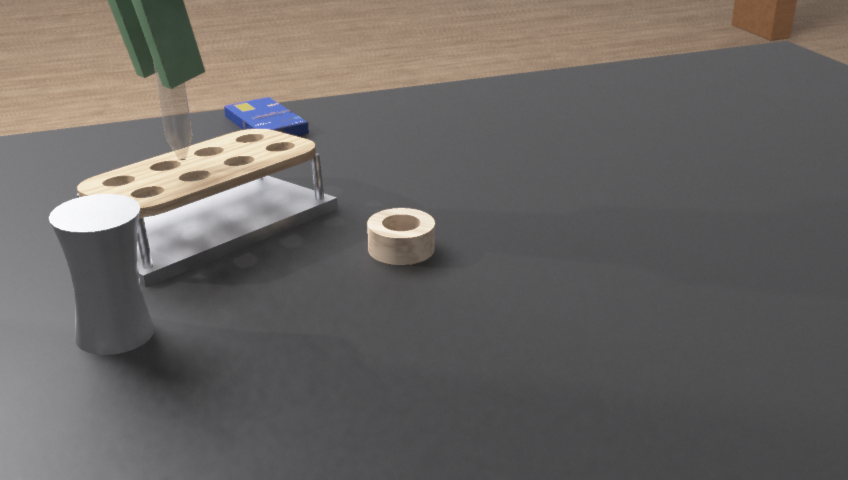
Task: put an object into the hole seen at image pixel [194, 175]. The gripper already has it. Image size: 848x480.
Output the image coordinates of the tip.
[182, 159]
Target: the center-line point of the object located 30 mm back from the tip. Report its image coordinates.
[173, 102]
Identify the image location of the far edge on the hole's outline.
[193, 170]
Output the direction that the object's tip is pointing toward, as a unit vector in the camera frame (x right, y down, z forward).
[0.07, 0.95, 0.31]
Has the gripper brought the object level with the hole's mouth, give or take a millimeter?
no
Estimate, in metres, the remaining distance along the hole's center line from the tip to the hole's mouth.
0.0063 m
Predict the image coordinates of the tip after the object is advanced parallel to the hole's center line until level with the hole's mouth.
[184, 171]
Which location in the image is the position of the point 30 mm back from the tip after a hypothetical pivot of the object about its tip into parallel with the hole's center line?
[173, 104]
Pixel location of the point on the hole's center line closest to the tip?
[192, 164]
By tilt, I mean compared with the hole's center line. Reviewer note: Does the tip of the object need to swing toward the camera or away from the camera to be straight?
The tip needs to swing 5.6° away from the camera.
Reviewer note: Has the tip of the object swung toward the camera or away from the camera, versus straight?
The tip has swung 5.6° toward the camera.
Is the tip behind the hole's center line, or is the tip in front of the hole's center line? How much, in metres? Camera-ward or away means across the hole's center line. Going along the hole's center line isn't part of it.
behind, 0.0104 m
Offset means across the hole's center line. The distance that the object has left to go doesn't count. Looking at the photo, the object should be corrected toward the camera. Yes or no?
Yes
